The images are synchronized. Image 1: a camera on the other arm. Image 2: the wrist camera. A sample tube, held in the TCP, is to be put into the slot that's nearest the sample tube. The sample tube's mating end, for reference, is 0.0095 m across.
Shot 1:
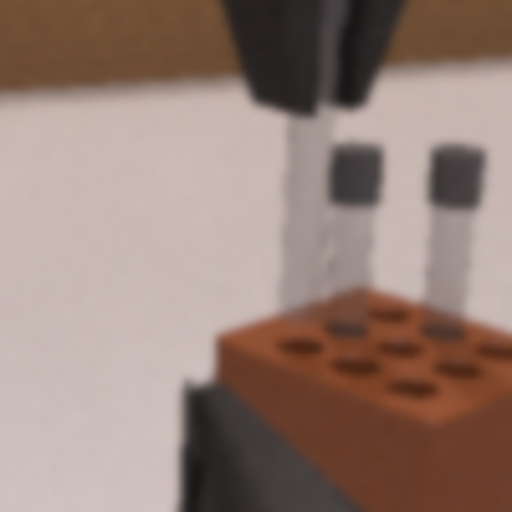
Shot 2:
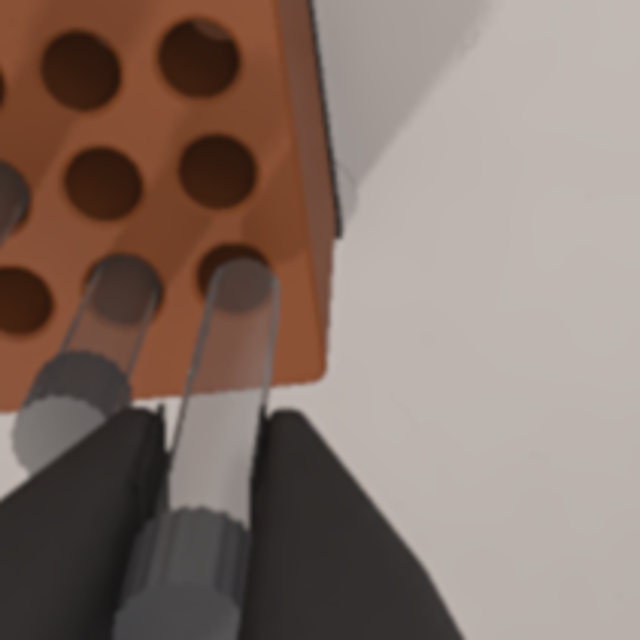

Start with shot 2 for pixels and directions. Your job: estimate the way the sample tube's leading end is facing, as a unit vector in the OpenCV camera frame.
[-0.01, -0.41, 0.91]
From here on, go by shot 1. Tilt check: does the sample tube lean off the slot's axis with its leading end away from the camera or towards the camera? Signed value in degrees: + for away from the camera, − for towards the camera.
0.9
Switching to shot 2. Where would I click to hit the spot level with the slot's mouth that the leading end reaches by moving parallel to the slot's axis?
(249, 268)
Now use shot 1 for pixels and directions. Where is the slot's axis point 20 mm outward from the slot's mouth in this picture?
(305, 258)
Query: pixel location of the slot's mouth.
(300, 344)
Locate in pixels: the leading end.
(300, 317)
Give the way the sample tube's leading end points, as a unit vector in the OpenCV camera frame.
[0.00, 0.93, 0.36]
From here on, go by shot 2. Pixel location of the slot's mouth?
(234, 281)
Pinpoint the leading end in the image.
(245, 290)
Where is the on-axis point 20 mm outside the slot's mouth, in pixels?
(220, 343)
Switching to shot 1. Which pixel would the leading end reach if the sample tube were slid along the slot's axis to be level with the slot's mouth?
(298, 349)
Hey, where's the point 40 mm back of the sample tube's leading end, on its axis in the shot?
(310, 137)
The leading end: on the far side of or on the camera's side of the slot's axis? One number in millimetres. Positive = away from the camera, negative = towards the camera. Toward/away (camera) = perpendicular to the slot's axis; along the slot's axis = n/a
-2.9
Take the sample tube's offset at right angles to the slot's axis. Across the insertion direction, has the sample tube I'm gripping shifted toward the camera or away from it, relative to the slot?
It has shifted toward the camera.
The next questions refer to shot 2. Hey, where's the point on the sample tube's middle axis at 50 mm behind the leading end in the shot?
(210, 484)
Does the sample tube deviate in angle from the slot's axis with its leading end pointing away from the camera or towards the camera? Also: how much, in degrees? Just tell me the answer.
Away, 0.8 degrees
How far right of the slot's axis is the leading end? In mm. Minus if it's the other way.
1.7
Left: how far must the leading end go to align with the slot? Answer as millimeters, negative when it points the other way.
1.7
